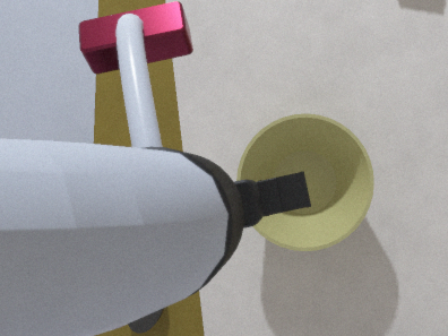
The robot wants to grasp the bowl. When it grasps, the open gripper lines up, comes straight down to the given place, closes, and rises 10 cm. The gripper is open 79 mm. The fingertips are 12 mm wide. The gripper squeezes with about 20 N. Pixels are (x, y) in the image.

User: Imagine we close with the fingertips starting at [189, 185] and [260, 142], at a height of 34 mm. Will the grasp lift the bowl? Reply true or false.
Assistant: false
